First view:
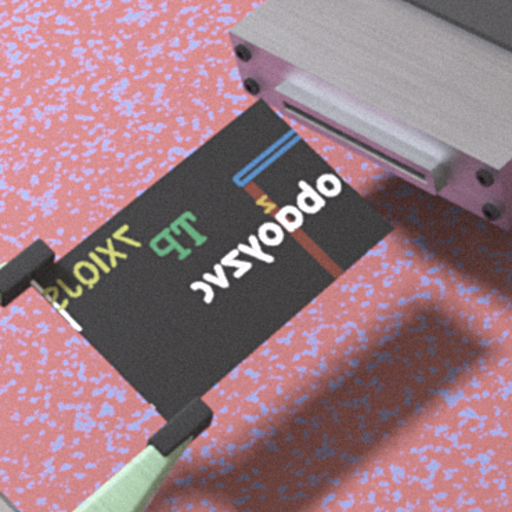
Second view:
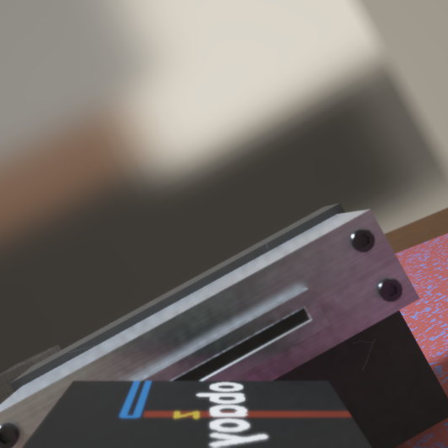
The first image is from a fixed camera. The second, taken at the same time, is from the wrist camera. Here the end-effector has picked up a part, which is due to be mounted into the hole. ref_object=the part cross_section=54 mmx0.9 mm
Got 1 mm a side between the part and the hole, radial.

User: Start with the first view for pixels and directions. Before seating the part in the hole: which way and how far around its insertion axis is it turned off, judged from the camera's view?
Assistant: clockwise 29°
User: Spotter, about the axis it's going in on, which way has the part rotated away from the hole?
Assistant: Clockwise
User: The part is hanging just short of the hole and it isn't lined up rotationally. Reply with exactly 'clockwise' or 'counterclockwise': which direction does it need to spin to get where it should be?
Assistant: counterclockwise
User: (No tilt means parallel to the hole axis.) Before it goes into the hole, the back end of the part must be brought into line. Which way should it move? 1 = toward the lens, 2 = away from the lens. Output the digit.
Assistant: 1
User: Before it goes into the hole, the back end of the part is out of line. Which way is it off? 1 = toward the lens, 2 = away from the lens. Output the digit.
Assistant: 2
